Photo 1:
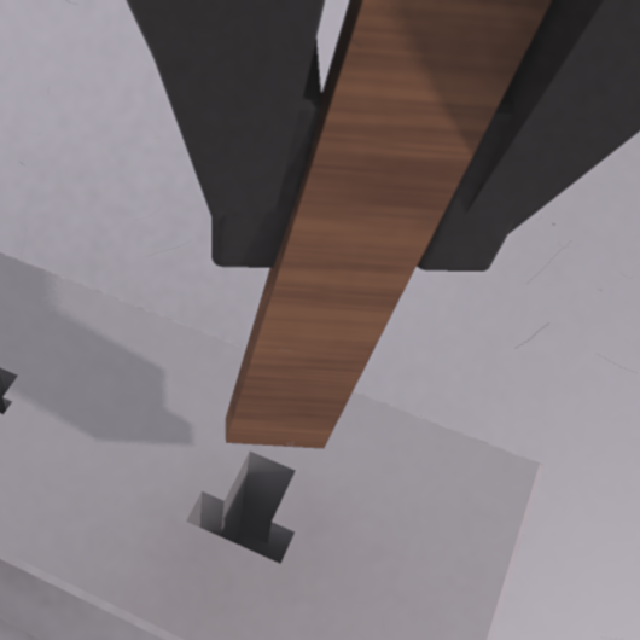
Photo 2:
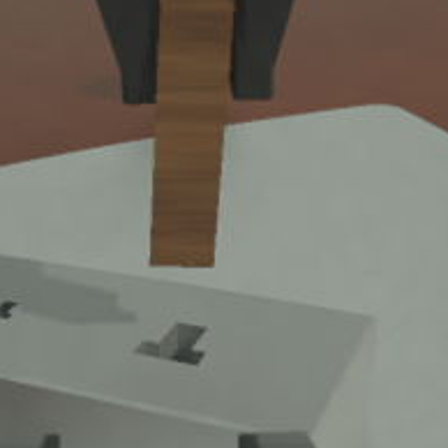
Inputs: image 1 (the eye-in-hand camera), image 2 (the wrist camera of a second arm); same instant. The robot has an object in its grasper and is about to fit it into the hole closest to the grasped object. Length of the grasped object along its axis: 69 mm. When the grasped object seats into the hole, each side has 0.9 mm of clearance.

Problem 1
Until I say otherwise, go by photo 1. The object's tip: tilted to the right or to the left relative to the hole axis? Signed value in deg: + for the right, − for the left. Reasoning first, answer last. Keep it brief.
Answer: Tip at [272, 402]
50 mm back along its center line: [385, 101]
If it were straight, that would be at [325, 80]
The difference has a component of 62.6 px to the right
At about 12.26 px/mm, that's 62.6 / 12.26 = 5.1 mm
Its back end leans asin(5.1 / 50) = 6° that way, so its tip points to the left
Answer: -6
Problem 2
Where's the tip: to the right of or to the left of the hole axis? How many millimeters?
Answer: 0.5 mm right
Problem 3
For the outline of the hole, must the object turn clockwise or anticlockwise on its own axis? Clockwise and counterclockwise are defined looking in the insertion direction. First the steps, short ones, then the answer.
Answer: Across its tip, its midline runs from [224, 399] to [320, 405]
Matched to the hole, that would run from [229, 382] to [317, 423]
So it's rolled about 25° anticlockwise
Answer: clockwise
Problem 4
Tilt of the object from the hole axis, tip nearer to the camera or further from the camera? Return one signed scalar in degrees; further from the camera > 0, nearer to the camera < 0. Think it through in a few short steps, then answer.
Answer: If it were straight, the object would be seen about 33° from end-on
It's seen about 32° from end-on
Its back end leans 33 - 32 = 1° nearer to the camera, so its tip points further from the camera
Answer: 1
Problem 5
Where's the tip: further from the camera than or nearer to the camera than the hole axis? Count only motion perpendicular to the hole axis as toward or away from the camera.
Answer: further
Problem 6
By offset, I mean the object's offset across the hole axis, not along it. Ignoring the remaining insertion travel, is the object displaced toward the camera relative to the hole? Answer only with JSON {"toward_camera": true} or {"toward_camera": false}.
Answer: {"toward_camera": false}
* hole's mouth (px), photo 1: [253, 500]
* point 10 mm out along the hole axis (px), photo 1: [258, 465]
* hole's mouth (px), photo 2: [178, 341]
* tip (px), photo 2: [180, 251]
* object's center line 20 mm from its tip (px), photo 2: [186, 157]
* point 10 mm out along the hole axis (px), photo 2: [176, 297]
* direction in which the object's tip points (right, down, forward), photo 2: [-0.06, 0.78, 0.62]
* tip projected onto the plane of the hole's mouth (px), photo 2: [184, 328]
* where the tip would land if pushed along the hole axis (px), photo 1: [262, 469]
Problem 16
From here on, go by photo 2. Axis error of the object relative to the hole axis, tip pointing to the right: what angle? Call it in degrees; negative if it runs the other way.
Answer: -5
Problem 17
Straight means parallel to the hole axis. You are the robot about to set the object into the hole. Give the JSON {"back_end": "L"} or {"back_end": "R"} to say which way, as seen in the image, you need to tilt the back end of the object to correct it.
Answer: {"back_end": "L"}
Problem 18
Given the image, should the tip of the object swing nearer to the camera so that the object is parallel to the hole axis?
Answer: yes
